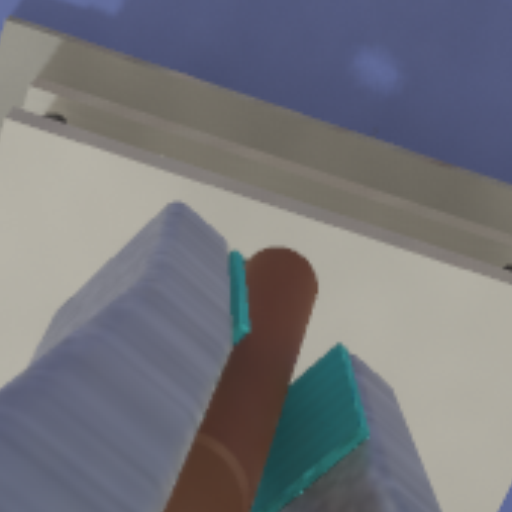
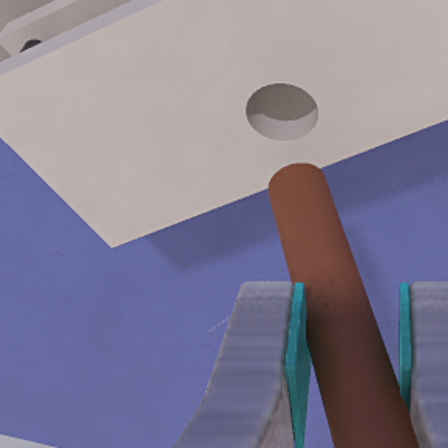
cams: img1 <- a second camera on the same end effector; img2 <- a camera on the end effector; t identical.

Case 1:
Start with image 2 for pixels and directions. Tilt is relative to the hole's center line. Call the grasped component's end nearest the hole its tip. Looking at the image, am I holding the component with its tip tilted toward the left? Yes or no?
Yes
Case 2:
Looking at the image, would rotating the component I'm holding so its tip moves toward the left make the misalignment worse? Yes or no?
Yes
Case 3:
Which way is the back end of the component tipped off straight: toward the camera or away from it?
The back end is tipped toward the camera.
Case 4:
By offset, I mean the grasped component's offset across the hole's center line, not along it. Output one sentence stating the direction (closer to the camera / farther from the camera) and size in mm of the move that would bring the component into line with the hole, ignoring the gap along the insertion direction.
Move it 8 mm closer to the camera.
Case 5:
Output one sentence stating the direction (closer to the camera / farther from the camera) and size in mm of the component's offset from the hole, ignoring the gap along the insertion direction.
The component is 8 mm farther from the camera.
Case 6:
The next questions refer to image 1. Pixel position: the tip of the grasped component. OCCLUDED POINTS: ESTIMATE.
x=279, y=283
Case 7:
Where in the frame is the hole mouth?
x=247, y=300
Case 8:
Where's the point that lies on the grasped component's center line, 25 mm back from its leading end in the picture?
x=249, y=347
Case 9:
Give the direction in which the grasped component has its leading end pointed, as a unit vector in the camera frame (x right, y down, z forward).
[0.21, -0.10, 0.97]
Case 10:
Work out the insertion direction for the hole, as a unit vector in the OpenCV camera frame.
[0.01, -0.27, 0.96]
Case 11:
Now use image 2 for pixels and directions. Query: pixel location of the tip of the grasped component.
x=296, y=184
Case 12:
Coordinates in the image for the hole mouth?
x=282, y=112
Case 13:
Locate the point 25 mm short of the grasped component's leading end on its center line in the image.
x=327, y=286
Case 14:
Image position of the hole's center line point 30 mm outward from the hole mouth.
x=268, y=231
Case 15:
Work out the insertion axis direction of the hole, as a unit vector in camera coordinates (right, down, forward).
[-0.03, -0.60, 0.80]
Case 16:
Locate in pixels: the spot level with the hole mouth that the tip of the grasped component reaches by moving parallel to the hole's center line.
x=299, y=146
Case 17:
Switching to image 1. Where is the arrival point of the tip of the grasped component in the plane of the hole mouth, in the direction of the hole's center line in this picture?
x=274, y=252
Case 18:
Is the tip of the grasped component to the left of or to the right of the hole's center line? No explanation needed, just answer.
right
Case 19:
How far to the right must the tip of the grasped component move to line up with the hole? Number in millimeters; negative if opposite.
-5
